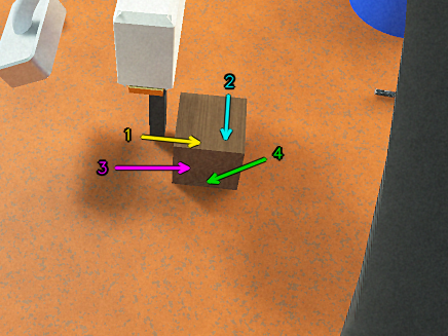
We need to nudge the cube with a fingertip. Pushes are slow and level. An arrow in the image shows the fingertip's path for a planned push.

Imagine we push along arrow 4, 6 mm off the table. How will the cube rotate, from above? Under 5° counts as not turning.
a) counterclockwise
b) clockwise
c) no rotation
b

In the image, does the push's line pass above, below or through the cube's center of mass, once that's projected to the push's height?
Below it

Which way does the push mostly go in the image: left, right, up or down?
left

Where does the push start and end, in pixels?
From [264, 159] to [209, 181]
